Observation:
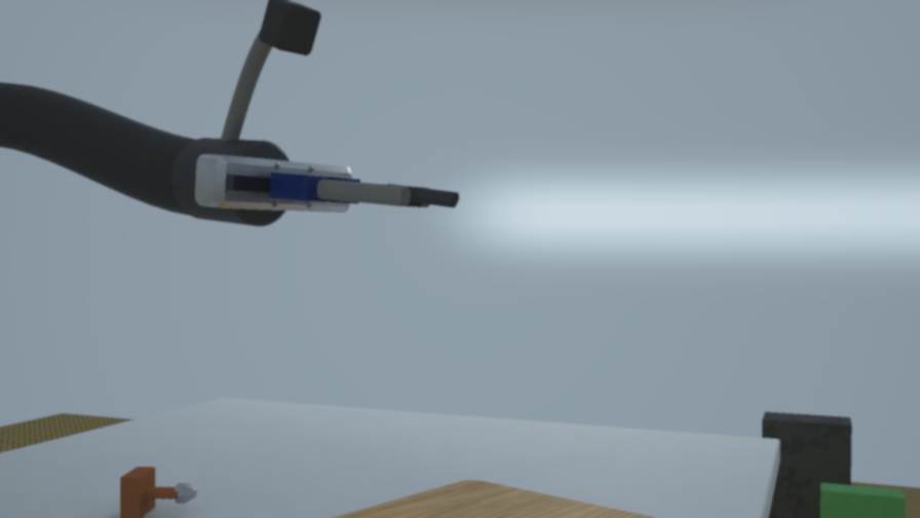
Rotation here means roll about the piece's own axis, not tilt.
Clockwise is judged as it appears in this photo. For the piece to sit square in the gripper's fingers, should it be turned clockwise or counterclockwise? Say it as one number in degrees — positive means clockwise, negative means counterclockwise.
-29

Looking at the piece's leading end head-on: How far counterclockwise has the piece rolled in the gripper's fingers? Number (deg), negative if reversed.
-29

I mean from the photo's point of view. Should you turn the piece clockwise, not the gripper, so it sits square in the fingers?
no
